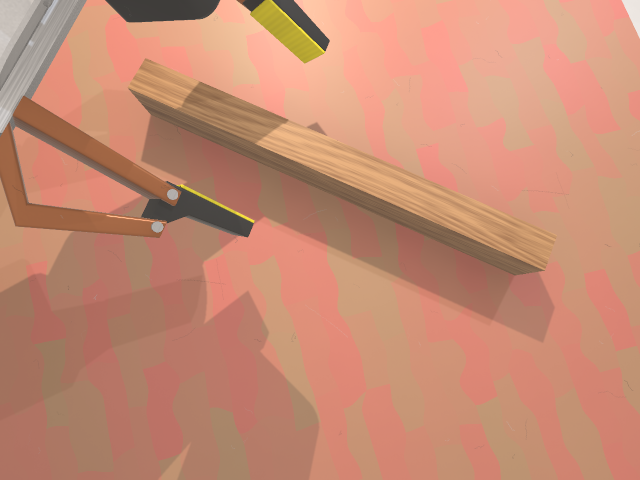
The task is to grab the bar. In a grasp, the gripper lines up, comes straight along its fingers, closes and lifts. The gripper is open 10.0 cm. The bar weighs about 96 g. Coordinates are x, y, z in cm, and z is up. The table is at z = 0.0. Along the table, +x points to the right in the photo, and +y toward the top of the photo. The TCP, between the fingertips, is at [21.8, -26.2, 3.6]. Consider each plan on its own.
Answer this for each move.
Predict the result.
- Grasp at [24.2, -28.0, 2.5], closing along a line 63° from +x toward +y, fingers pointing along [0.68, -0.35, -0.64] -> It's held firmly, and lifts cleanly.
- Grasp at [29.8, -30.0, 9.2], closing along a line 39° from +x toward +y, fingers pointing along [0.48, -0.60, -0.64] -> The fingers miss it, and close on air.
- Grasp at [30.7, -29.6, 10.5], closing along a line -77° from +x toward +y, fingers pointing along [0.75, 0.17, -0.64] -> The fingers miss it, and close on air.
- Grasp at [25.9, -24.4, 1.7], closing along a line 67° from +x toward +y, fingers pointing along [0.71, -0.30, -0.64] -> It's held firmly, and lifts cleanly.
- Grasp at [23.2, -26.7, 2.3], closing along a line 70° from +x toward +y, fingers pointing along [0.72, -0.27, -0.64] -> It's held firmly, and lifts cleanly.
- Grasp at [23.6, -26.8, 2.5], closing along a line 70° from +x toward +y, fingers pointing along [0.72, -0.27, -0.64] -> It's held firmly, and lifts cleanly.
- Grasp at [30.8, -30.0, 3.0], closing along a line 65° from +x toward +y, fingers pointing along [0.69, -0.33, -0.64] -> It's held firmly, and lifts cleanly.
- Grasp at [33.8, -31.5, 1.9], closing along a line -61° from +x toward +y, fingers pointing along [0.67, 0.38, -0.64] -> A finger hits the bar on the way in.
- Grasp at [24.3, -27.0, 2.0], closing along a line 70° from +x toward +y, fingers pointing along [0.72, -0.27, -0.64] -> It's held firmly, and lifts cleanly.
